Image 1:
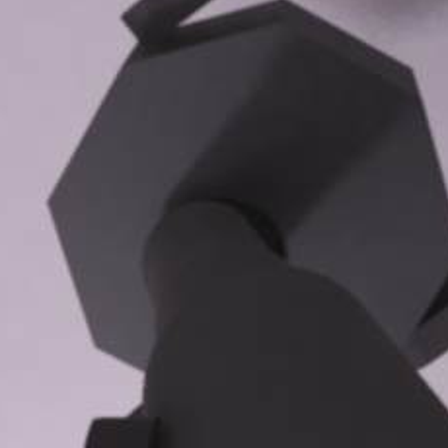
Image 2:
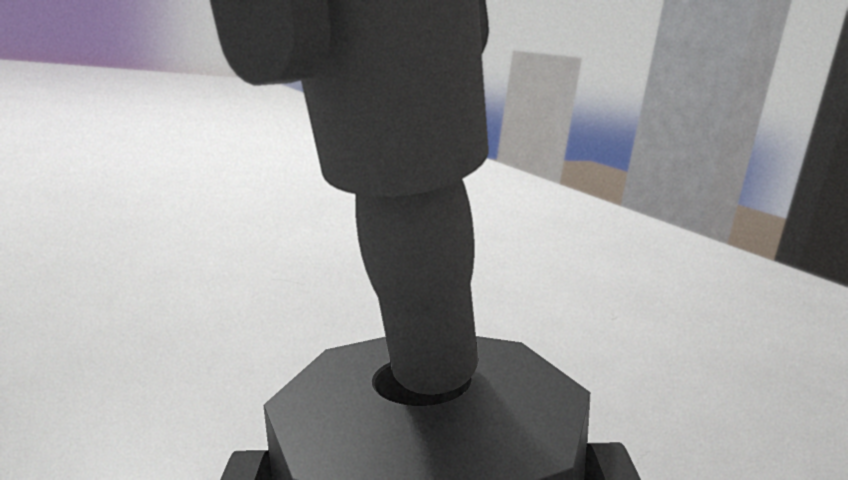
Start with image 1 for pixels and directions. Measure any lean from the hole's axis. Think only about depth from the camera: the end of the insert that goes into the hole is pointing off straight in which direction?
Away from the camera
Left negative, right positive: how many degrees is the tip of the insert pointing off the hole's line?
-14°
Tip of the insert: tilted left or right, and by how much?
Left by 14°
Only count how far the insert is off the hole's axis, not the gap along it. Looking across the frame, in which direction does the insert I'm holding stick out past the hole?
To the left.
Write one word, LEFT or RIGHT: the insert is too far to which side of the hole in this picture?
LEFT
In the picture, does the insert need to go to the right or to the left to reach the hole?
It needs to go to the right.
